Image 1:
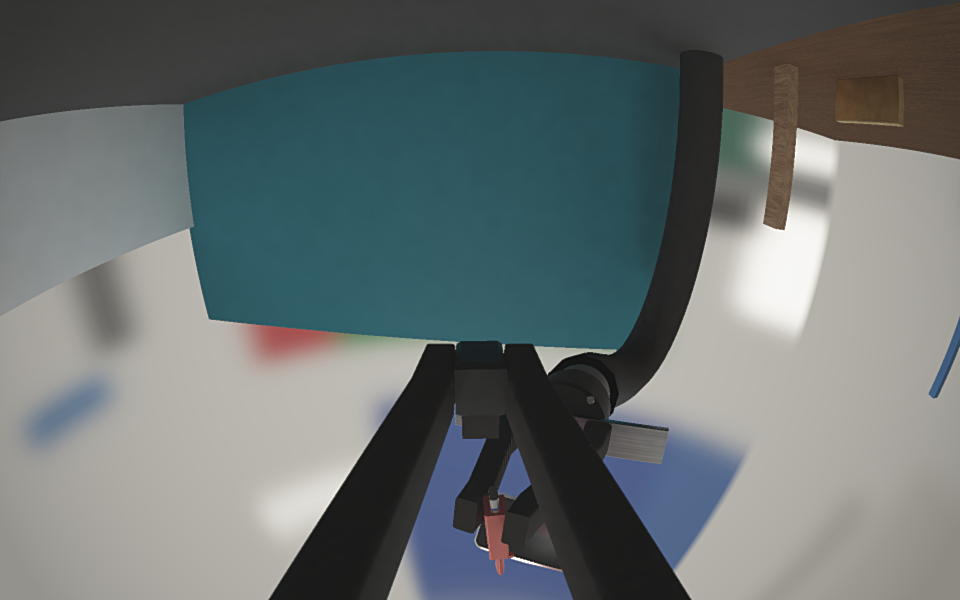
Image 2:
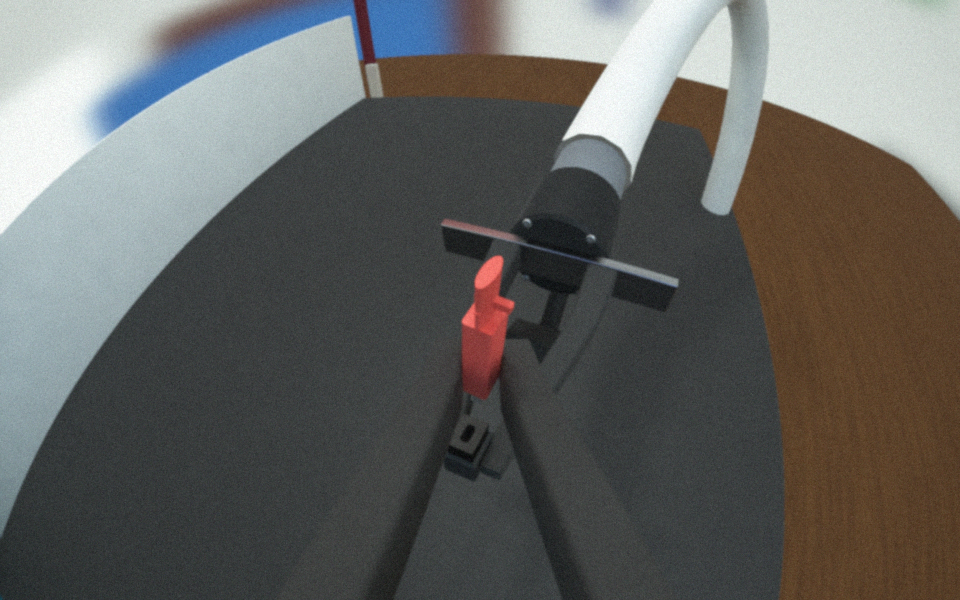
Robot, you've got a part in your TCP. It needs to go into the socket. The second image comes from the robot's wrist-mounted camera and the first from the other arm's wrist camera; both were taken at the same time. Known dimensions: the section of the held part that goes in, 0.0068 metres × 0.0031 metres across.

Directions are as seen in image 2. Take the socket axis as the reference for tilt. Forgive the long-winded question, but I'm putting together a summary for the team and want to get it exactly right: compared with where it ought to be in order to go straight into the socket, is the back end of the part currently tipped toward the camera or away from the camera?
Toward
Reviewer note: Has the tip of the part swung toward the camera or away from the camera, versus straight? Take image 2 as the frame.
The tip has swung 6° away from the camera.
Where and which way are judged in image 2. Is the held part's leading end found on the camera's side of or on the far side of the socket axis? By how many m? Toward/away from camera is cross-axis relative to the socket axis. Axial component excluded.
0.0015 m to the camera's side
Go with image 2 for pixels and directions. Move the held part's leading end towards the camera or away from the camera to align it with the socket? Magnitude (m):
0.0015 m away
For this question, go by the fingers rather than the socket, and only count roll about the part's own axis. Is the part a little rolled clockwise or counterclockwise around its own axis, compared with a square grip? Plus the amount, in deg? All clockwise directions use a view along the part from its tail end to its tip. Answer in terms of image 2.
26 deg clockwise
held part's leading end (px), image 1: [493, 493]
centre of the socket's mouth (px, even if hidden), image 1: [480, 424]
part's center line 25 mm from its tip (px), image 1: [497, 533]
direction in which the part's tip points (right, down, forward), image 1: [-0.08, -0.93, -0.36]
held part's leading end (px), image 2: [479, 393]
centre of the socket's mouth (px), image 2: [467, 433]
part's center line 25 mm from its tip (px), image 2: [483, 345]
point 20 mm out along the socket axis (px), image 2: [466, 404]
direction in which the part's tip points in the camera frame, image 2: [-0.04, 0.66, 0.75]
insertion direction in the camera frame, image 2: [0.00, 0.74, 0.67]
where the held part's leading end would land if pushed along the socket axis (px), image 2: [479, 436]
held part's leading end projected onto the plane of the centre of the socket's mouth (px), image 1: [494, 425]
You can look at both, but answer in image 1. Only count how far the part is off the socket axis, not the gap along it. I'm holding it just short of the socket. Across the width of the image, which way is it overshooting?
To the right.
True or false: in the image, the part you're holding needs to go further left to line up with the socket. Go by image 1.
True
